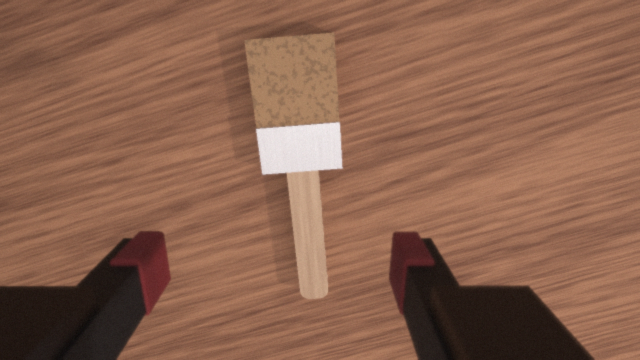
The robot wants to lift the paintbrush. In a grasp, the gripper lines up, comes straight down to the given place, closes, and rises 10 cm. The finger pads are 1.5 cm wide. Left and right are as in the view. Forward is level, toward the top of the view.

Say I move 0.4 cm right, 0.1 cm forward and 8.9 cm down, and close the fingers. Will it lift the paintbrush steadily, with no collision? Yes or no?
No

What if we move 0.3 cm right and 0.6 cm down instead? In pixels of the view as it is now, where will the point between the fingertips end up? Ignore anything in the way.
(289, 246)

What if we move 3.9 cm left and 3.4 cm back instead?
(167, 343)

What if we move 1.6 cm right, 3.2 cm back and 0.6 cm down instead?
(330, 324)

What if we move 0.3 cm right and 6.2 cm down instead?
(299, 185)

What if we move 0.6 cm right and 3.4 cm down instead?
(301, 210)

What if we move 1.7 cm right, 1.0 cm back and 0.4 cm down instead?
(334, 276)

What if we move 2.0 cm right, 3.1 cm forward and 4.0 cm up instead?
(366, 222)
